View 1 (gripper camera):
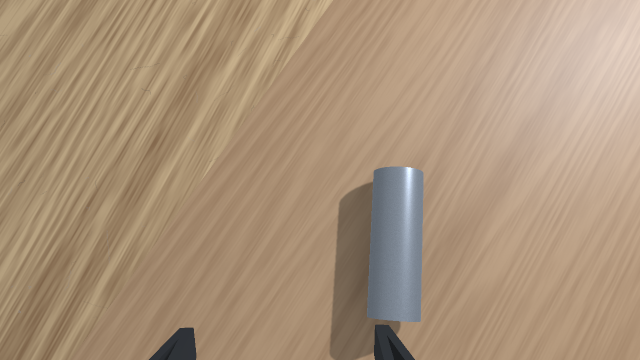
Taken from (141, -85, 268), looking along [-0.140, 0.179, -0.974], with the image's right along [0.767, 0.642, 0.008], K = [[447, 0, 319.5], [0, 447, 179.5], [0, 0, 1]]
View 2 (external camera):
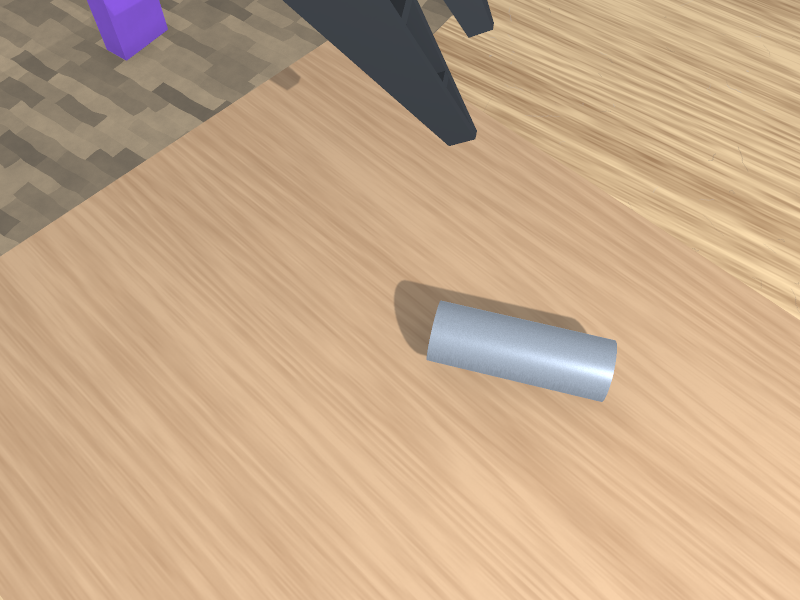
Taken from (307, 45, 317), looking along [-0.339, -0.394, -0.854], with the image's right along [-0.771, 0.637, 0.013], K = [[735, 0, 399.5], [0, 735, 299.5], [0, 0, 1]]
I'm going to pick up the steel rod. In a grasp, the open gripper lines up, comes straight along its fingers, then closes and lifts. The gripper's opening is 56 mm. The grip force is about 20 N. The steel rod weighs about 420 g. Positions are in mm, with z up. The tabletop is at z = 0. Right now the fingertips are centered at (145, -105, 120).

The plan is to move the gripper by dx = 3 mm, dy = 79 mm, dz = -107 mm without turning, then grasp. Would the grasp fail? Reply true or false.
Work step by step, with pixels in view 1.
Open fingertips: (343, 211) and (440, 210)
Their height above the table: 13 mm
Way in: clear.
The fingers overlap it by 21 mm from their tips.
Width at the pads: 28 mm
Once gripped, the pads press on it head-on.
Weight: about 420 g
Center of mass: (396, 243)
The pads can hold that.
Answer: false

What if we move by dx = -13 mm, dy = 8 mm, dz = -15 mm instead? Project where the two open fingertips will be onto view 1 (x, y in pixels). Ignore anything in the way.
(194, 294) and (353, 292)

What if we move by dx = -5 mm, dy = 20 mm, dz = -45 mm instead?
(248, 283) and (381, 281)

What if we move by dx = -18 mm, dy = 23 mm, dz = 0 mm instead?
(203, 248) and (374, 245)
